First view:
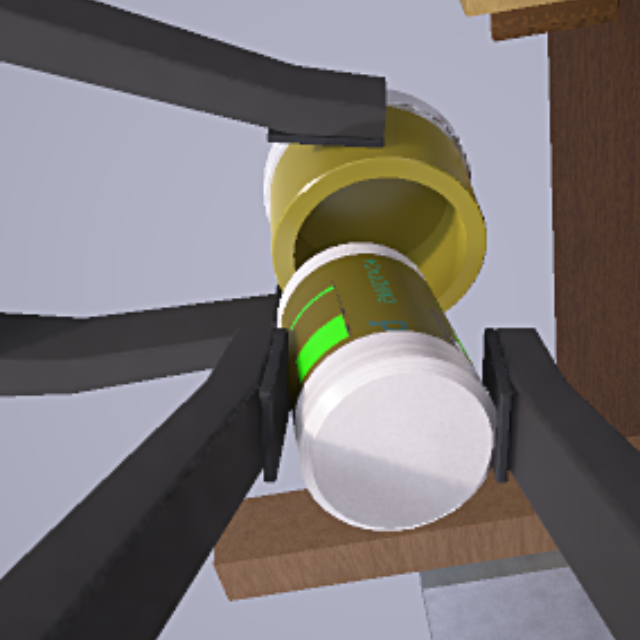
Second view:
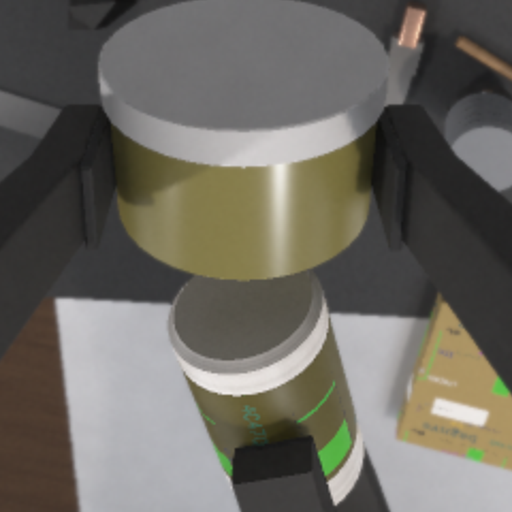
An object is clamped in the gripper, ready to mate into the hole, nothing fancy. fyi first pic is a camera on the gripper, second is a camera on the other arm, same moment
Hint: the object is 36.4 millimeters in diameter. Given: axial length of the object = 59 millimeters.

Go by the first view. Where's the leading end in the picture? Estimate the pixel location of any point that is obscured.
[355, 312]

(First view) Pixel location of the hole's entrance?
[381, 253]

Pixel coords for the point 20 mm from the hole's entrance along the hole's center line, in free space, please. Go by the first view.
[390, 301]

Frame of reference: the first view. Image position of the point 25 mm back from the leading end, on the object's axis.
[372, 362]

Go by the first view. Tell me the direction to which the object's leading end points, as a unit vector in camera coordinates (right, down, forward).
[-0.17, -0.40, 0.90]

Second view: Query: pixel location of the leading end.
[242, 301]

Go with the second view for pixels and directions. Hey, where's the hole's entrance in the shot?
[243, 194]

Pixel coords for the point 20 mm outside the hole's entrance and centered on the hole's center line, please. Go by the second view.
[243, 264]

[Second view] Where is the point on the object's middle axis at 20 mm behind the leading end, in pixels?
[262, 360]

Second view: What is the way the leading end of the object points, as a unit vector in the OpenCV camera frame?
[-0.24, -0.84, -0.49]

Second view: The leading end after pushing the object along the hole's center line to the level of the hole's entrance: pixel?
[242, 220]

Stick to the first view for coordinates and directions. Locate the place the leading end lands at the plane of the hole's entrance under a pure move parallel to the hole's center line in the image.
[346, 255]

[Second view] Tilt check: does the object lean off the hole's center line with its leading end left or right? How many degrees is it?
14 degrees left

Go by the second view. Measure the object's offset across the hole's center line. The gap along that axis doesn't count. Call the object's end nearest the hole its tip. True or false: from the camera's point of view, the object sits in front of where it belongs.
True

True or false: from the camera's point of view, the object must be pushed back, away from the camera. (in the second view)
True

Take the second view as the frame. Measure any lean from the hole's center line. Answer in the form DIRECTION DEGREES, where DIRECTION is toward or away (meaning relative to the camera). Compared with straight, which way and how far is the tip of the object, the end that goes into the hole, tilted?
toward 3

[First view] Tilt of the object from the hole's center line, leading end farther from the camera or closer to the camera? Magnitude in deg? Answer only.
13 degrees farther
